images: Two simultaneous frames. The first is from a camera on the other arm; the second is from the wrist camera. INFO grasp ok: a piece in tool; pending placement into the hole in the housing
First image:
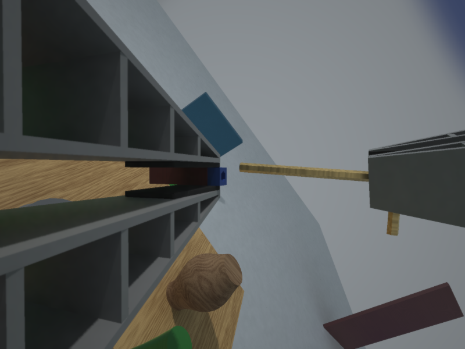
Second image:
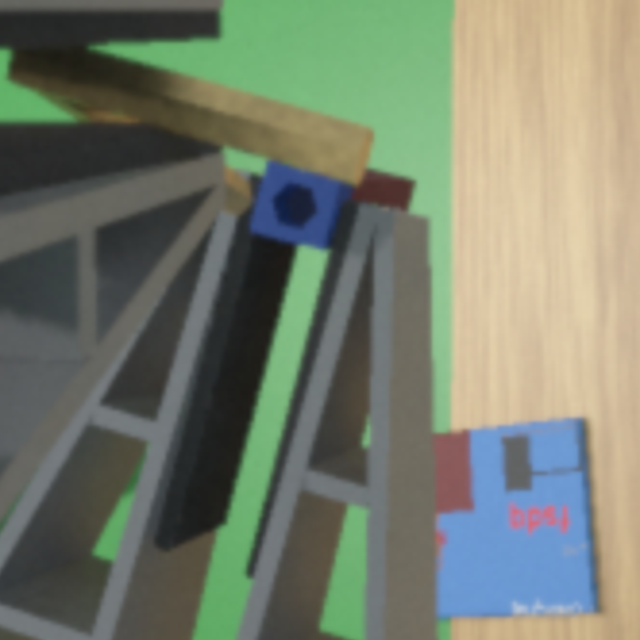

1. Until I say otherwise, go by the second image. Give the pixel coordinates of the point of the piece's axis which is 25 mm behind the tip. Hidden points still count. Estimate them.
[169, 150]

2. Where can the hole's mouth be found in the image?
[294, 205]

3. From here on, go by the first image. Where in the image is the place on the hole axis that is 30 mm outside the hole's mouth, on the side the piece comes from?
[299, 177]

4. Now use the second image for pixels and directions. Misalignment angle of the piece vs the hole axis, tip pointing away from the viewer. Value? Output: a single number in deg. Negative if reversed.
7

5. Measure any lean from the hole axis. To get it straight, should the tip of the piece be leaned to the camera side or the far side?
Lean it 7° to the camera side.

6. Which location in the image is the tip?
[233, 196]

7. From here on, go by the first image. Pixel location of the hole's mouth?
[223, 176]

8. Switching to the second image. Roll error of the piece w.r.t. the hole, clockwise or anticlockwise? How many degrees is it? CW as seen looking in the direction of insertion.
2 degrees clockwise

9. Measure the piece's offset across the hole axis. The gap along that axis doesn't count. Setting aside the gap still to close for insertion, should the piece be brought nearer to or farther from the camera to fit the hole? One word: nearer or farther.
nearer

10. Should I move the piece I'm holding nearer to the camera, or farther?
I should move it nearer.

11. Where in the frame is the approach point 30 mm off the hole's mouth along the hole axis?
[187, 211]

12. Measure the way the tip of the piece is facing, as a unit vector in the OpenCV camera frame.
[0.15, 0.22, 0.96]

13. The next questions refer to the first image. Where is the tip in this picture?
[239, 167]

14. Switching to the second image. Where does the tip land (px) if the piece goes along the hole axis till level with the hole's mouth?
[257, 195]

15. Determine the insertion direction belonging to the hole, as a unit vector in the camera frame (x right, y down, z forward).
[0.26, 0.07, 0.96]

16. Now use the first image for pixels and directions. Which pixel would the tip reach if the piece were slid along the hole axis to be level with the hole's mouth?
[223, 167]

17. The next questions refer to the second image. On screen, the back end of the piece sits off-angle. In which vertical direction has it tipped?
Up

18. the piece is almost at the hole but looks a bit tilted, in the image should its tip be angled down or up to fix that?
its tip should be angled up.

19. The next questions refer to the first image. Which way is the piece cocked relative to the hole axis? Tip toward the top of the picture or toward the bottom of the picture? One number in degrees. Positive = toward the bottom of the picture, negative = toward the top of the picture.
-4

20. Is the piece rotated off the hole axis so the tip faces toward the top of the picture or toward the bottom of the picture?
up

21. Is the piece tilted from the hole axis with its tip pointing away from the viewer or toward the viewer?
toward

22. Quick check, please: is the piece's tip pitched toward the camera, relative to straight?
Yes
